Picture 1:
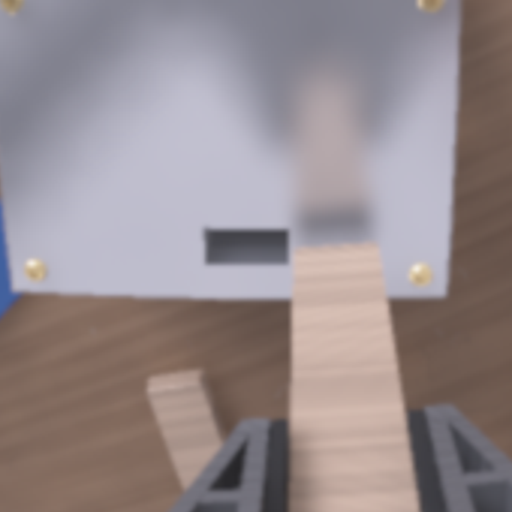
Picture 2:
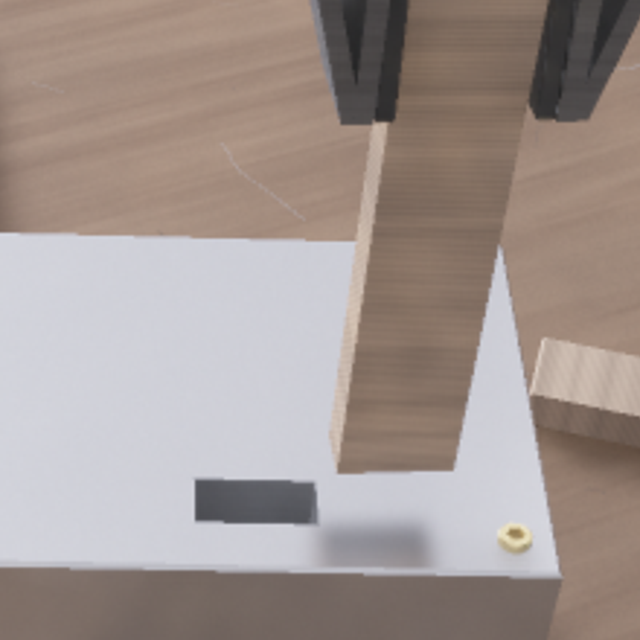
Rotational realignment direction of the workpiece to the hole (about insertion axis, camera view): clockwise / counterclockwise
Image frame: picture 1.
clockwise
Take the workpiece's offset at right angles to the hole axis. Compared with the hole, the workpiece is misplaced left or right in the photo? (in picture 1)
Right
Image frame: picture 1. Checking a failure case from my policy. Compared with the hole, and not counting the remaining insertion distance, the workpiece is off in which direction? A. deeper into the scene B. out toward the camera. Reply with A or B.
B
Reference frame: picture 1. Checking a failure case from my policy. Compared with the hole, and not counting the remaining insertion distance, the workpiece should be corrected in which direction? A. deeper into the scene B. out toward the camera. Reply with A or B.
A
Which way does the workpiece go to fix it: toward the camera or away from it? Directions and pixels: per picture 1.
Away from the camera, 1.4 mm.
